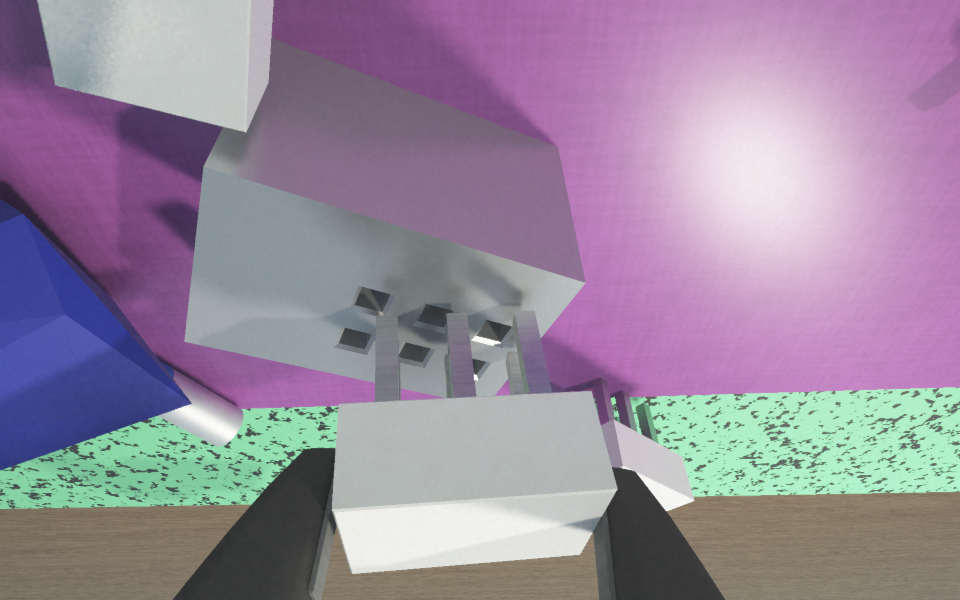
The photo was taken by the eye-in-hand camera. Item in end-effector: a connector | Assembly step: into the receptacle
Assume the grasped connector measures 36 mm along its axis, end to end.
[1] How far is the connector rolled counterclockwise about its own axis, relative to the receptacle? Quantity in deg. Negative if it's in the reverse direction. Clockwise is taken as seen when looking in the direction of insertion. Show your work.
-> Across its leading end, its midline runs from (379, 343) to (528, 337)
Matched to the receptacle, that would run from (382, 327) to (521, 352)
So it's rolled about 20° counterclockwise
Answer: +20
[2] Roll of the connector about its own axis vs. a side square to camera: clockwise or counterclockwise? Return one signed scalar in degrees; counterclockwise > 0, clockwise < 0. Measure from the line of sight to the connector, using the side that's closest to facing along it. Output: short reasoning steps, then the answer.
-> Across its leading end, its midline runs from (379, 343) to (528, 337)
Square to the camera, that would run from (379, 347) to (529, 333)
So it's rolled about 5° clockwise
Answer: -5
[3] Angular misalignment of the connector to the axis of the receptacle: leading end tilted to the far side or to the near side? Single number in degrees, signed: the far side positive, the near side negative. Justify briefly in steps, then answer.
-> If it were straight, the connector would be seen about 52° from end-on
It's seen about 53° from end-on
Its tail end leans 53 - 52 = 1° to the far side, so its leading end points to the near side
Answer: -1
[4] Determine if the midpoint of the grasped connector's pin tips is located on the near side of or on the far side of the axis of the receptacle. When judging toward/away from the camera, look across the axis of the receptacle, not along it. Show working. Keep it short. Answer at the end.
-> Leading end at (455, 340), receptacle at (424, 337)
Gap along the axis ≈ 3.5 mm
Pushed straight in, it lands at (455, 325)
Its miss has a component of 12.6 px to the near side
Scale that way ≈ 3.34 px/mm
Offset = 12.6 / 3.34 = 3.8 mm
Answer: Near side
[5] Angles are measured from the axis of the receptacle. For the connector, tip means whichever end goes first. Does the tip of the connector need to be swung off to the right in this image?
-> Yes.
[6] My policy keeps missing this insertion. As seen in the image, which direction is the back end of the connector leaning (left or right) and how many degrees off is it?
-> Right, 4 degrees
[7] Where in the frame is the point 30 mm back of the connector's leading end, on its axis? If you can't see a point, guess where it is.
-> (469, 498)
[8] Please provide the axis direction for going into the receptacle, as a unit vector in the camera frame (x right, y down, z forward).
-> [-0.02, -0.74, 0.67]
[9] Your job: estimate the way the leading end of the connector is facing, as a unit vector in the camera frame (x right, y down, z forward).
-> [-0.10, -0.75, 0.65]
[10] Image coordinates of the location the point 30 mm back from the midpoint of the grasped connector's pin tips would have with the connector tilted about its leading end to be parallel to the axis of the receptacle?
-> (454, 497)
